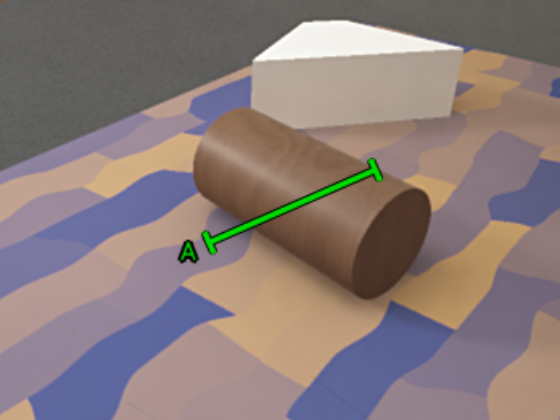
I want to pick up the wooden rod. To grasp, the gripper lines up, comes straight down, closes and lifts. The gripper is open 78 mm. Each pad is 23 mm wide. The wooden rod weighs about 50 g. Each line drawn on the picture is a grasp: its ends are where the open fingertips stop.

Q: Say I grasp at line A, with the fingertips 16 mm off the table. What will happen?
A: It's held firmly, and lifts cleanly.
